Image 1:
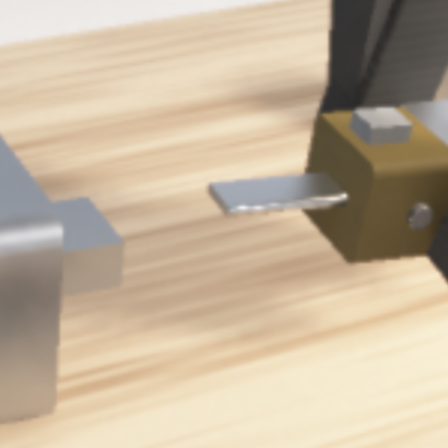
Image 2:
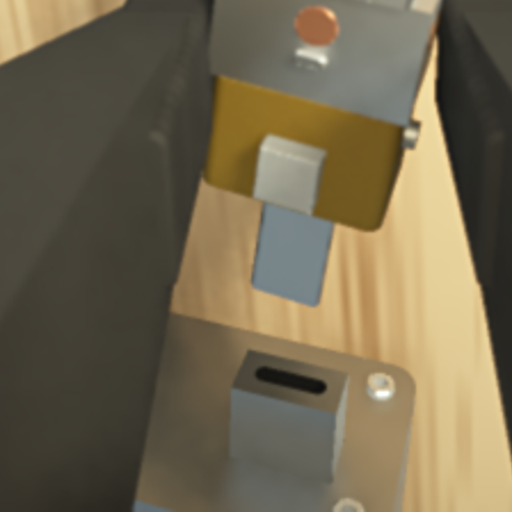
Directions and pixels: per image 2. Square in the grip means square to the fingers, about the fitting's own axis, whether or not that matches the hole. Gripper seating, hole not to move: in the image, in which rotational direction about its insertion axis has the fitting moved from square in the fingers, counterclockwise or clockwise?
Clockwise
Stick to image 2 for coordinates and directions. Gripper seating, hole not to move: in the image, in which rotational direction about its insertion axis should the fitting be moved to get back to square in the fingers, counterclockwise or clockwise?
Counterclockwise
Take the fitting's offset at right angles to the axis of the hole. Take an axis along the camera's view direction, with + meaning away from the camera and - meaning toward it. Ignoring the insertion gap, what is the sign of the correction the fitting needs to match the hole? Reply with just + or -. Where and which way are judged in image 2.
+
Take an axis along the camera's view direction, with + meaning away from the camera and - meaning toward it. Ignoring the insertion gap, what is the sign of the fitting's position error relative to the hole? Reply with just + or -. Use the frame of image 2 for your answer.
-
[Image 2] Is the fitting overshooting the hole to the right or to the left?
left
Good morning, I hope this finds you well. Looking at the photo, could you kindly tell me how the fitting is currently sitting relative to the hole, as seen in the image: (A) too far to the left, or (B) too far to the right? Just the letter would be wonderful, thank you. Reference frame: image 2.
A
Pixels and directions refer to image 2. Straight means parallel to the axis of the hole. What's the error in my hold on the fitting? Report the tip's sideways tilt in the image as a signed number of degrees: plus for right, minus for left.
-5.5°
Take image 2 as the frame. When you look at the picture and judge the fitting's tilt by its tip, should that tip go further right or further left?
The tip should go further right.
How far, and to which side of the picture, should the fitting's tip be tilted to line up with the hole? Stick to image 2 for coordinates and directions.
5.5° to the right
